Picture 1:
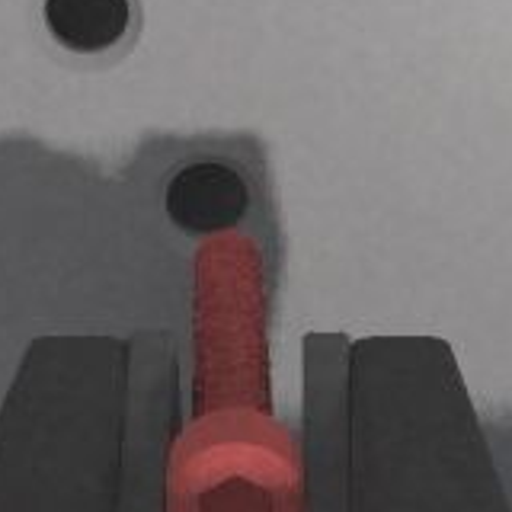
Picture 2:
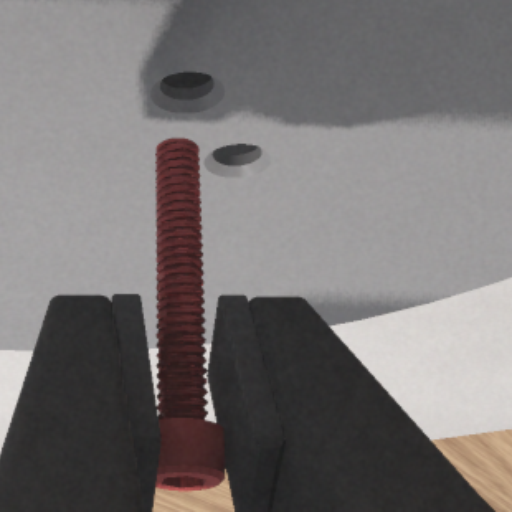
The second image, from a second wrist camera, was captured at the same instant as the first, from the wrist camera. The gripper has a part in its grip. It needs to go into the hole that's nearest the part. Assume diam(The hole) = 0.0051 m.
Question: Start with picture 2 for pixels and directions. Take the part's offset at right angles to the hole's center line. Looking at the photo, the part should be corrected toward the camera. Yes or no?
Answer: No
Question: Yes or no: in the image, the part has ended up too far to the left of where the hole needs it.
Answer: Yes
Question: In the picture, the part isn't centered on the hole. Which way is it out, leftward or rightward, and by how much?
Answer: Leftward, 1.2 mm
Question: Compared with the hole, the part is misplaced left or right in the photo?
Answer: Left
